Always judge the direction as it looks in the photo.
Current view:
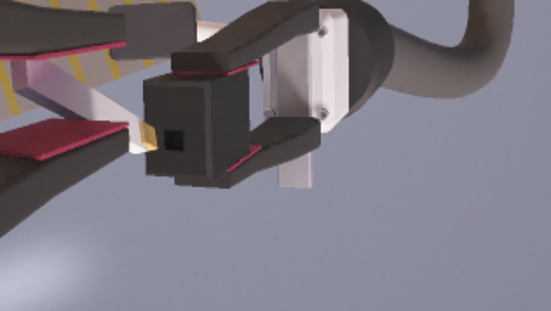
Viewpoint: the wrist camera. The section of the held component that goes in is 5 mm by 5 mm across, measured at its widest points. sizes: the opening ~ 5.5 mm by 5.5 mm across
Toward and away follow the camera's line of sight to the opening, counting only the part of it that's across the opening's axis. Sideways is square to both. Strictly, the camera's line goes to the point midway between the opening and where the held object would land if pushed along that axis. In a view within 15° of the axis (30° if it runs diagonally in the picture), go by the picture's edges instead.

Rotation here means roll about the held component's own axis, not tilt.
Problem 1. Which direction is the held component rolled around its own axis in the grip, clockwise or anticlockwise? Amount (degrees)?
16 degrees anticlockwise
